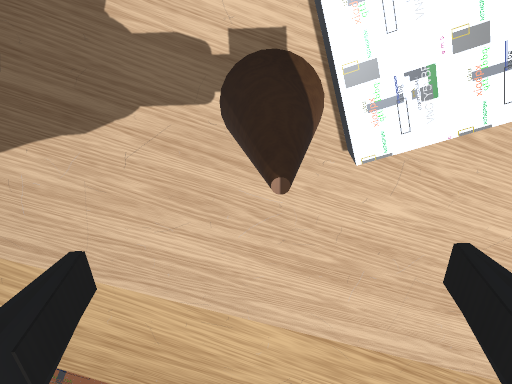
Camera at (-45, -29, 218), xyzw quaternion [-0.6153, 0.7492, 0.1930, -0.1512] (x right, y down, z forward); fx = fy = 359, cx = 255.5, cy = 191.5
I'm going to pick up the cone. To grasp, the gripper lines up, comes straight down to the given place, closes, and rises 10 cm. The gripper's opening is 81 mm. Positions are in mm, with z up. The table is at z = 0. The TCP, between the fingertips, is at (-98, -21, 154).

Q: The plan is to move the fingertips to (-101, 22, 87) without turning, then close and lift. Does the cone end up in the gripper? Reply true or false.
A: false

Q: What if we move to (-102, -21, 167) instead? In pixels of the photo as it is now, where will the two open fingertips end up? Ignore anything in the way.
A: (73, 323) and (475, 317)
